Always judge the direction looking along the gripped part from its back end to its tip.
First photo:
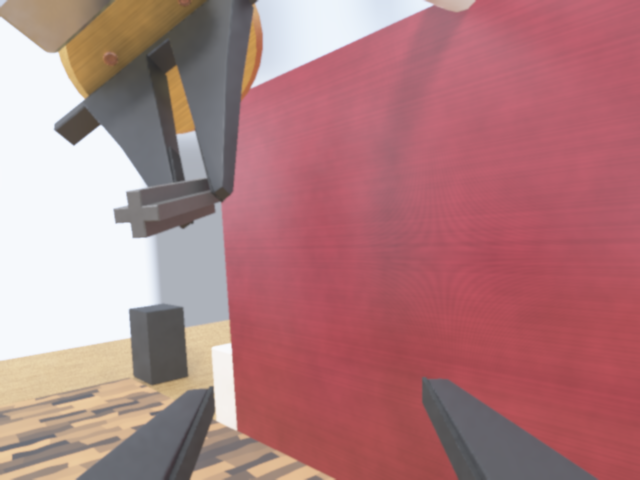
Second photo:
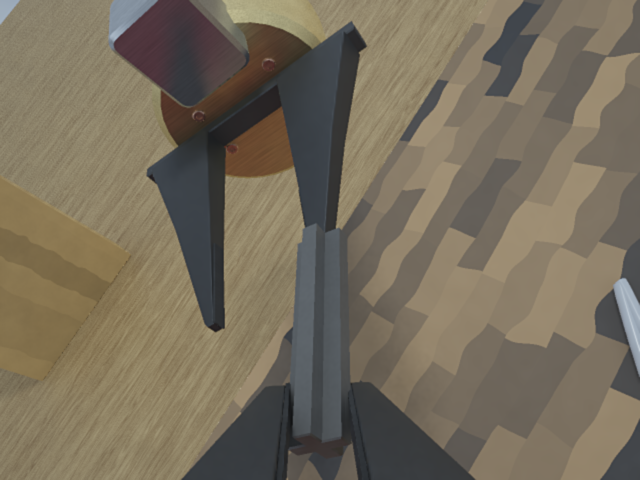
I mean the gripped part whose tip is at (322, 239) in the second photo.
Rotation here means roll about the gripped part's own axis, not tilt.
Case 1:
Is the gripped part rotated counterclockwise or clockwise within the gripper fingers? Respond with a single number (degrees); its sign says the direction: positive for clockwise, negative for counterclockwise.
-30

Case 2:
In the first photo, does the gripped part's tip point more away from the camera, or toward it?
Toward
